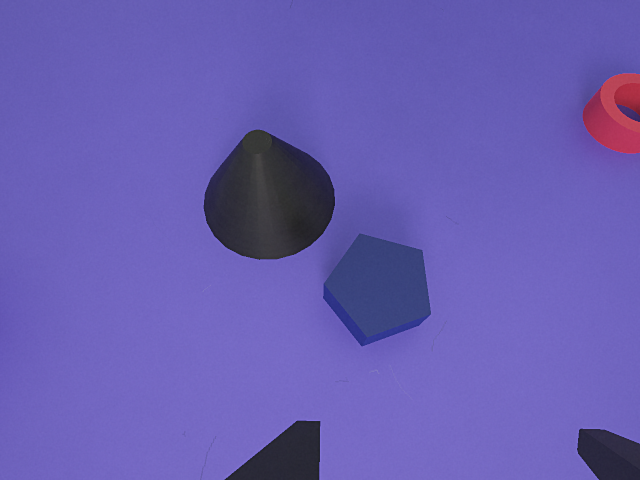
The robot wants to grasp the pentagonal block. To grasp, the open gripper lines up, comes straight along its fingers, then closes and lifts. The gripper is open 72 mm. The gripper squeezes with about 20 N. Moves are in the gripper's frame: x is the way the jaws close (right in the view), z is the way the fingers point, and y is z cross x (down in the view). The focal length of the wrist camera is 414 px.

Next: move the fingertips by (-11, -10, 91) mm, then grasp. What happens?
It's held firmly, and lifts cleanly.

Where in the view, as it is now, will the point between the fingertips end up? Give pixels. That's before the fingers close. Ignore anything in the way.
(373, 309)
